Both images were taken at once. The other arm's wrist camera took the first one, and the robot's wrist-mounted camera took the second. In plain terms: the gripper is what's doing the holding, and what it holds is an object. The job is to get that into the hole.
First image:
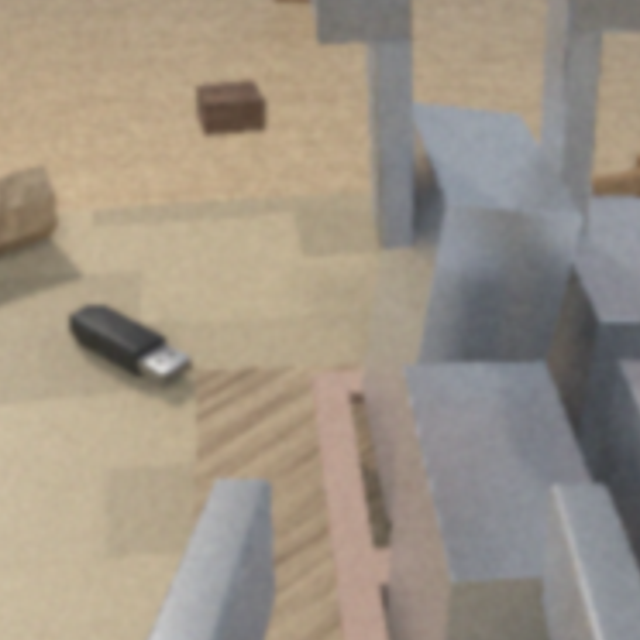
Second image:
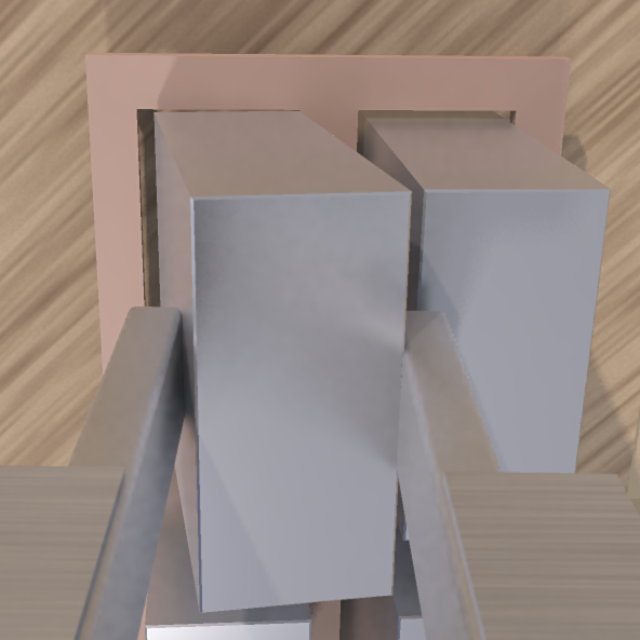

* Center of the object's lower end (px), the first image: (428, 449)
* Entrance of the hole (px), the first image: (422, 462)
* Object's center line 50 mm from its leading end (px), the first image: (463, 275)
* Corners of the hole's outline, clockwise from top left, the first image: (348, 392), (463, 388), (507, 542), (373, 549)
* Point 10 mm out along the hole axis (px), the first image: (424, 430)
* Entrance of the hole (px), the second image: (220, 264)
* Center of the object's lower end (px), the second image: (228, 260)
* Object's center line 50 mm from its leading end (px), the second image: (265, 339)
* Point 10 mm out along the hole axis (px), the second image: (221, 279)
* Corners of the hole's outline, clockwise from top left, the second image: (136, 109), (300, 109), (295, 403), (148, 405)
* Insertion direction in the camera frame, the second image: [-0.09, -0.37, 0.92]
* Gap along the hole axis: 2.5 mm
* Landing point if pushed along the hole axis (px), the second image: (228, 256)
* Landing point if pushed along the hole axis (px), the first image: (427, 457)
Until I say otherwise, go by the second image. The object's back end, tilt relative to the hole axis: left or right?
Right
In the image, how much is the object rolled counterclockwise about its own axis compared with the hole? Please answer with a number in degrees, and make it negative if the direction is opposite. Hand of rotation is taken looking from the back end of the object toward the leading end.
0
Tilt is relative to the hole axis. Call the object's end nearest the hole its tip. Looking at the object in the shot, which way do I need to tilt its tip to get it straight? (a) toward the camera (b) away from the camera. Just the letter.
a
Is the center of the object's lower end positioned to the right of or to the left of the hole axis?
Right
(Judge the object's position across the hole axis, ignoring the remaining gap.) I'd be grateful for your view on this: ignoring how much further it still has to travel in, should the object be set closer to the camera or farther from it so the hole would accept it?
farther
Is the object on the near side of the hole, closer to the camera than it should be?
Yes
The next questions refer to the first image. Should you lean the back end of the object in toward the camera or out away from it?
toward
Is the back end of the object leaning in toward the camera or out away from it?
away
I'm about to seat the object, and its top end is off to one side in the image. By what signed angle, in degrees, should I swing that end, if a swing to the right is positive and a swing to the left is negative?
-5°
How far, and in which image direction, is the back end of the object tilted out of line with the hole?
5° to the right
